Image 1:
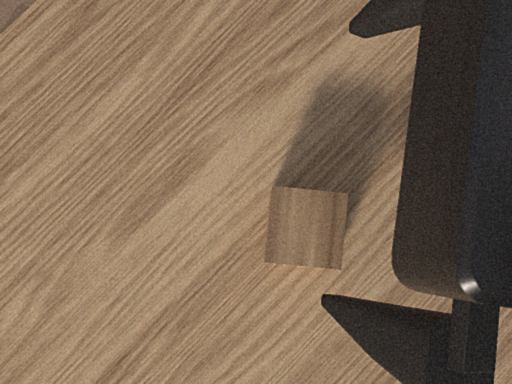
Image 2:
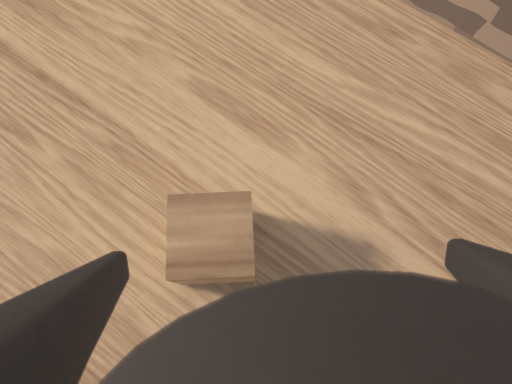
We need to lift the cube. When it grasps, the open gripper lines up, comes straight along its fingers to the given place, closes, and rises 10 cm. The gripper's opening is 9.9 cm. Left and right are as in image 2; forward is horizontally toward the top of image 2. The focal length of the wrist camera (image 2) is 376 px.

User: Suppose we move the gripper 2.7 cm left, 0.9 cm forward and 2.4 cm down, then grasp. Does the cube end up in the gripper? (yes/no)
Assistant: yes

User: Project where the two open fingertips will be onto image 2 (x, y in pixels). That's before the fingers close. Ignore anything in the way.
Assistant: [80, 246] and [340, 237]

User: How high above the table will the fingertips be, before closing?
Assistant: 1.7 cm
